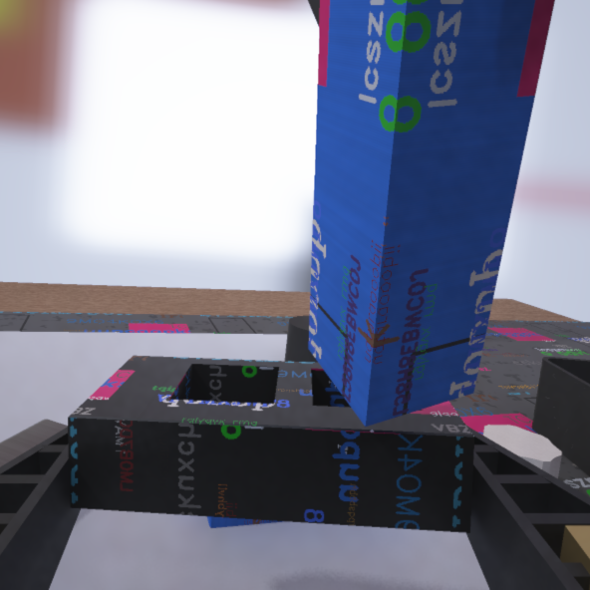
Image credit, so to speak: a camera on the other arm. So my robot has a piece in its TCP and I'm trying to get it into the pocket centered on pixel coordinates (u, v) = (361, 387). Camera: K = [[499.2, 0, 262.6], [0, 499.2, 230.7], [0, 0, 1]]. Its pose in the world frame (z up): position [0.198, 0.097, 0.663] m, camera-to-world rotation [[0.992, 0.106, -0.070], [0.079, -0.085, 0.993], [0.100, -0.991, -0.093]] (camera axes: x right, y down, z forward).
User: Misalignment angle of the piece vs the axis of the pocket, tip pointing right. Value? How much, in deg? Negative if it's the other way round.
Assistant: -3
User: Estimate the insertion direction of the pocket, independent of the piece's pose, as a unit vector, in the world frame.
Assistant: [0.09, -0.01, -1.00]
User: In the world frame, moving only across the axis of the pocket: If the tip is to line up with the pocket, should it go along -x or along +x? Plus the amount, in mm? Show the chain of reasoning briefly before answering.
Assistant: Move right ≈ -4.5 mm, along [0.99, -0.14, 0.09]
Move farther from the camera ≈ 22.6 mm, along [0.14, 0.99, 0.00]
x: -4.5 × 0.99 + 22.6 × 0.14 = -1.3 mm
So: 1.3 mm -x
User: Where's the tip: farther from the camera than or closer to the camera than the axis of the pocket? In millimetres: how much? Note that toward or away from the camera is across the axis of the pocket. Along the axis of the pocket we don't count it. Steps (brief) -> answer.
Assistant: Tip at [385, 372], pocket at [361, 387]
Gap along the axis ≈ 11.8 mm
Pushed straight in, it lands at [383, 438]
Its miss has a component of 48.3 px closer to the camera
Scale that way ≈ 2.13 px/mm
Offset = 48.3 / 2.13 = 22.7 mm
So: 22.7 mm closer
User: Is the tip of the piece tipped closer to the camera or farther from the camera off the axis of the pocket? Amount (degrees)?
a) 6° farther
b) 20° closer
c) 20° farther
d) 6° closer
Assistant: c
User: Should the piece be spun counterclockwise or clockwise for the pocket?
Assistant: Clockwise
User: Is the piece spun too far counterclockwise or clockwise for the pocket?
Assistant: Counterclockwise
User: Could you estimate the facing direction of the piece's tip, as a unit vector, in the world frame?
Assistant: [0.08, 0.33, -0.94]
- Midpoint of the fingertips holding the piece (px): [447, 7]
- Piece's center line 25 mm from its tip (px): [400, 239]
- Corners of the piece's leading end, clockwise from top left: [312, 352], [400, 330], [468, 394], [366, 426]
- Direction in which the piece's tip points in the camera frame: [0.01, 0.91, 0.41]
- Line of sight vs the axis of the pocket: 69°
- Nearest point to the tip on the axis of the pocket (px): [362, 334]
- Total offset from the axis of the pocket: 23.1 mm
